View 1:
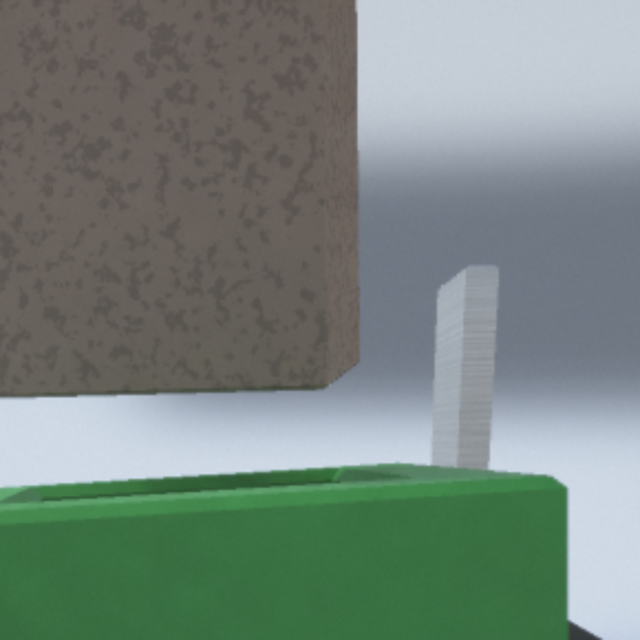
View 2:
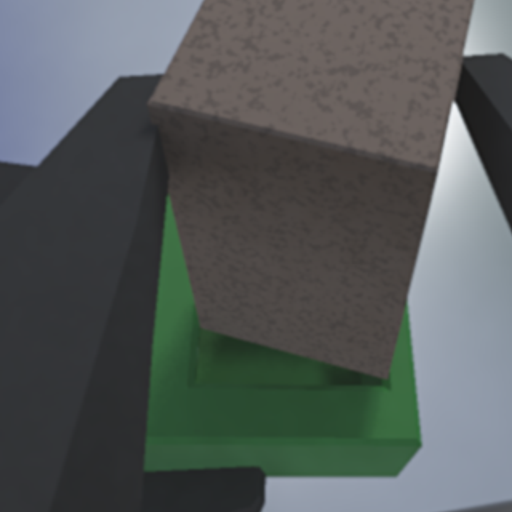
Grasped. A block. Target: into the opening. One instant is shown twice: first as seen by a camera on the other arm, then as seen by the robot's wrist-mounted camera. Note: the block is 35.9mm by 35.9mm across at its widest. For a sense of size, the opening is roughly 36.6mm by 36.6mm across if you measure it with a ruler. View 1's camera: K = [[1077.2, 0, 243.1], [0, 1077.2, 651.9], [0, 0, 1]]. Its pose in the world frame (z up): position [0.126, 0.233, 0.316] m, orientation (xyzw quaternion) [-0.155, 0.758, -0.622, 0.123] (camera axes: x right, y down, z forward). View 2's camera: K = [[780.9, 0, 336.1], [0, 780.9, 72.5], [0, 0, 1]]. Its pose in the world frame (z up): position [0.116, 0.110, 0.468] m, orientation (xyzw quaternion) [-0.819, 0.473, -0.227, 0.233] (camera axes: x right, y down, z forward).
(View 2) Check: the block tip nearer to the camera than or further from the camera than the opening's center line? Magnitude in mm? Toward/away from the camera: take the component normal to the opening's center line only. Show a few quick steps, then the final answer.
View 2: tip at (318, 267), opening at (291, 292)
View 1: tip at (185, 380), opening at (196, 482)
Let g be the gap along the axis, d the offset away from view 2's camera, and s the offset to the right in view 2
s ≈ 4.0 mm
In view 2 it looks 5.9 mm out along the axis: 0.43 g + 0.9 d - 0.02 s = 5.9
In view 1 it looks 11.3 mm out along the axis: 1.0 g + 0.01 d + 0.04 s = 11.3
Solving: g = 11.1 mm, d = 1.3 mm
Answer: 1.3 mm further
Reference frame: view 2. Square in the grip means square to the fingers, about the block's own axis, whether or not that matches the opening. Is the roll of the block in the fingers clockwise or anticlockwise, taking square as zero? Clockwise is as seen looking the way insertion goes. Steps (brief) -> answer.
Across its tip, its midline runs from (235, 246) to (404, 290)
Square in the fingers, that would run from (230, 275) to (404, 260)
So it's rolled about 21° clockwise
Answer: Clockwise
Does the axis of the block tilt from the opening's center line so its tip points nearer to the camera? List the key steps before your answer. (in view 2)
If it were straight, the block would be seen about 28° from end-on
It's seen about 26° from end-on
Its rear end leans 28 - 26 = 2° nearer to the camera, so its tip points further from the camera
Answer: No
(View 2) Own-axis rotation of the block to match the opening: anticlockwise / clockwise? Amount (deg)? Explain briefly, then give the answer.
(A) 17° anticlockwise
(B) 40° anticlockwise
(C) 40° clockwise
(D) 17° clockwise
Across its tip, its midline runs from (235, 246) to (404, 290)
Matched to the opening, that would run from (230, 269) to (405, 266)
So it's rolled about 17° clockwise
Answer: A
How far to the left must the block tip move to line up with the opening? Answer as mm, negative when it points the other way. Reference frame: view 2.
4.0
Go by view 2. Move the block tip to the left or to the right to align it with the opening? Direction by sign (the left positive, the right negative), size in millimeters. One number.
4.0
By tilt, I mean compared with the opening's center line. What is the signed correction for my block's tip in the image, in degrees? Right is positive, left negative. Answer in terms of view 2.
-7°
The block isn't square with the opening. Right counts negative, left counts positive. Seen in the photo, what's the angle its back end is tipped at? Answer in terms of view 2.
7°
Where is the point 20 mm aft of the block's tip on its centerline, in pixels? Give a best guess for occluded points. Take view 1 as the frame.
(174, 185)
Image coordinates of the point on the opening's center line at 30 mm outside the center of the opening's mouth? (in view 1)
(177, 192)
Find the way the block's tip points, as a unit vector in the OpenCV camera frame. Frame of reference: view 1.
[0.04, 0.95, 0.31]
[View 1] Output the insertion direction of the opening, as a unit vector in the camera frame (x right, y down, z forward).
[0.06, 0.98, 0.20]
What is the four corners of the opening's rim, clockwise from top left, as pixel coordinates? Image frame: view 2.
(208, 211), (371, 219), (383, 383), (195, 380)
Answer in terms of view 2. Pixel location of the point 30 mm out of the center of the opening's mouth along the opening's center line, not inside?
(309, 220)
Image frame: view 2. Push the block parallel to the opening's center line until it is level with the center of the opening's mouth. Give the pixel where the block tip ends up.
(311, 292)
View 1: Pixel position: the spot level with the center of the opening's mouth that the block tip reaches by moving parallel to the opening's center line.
(191, 481)
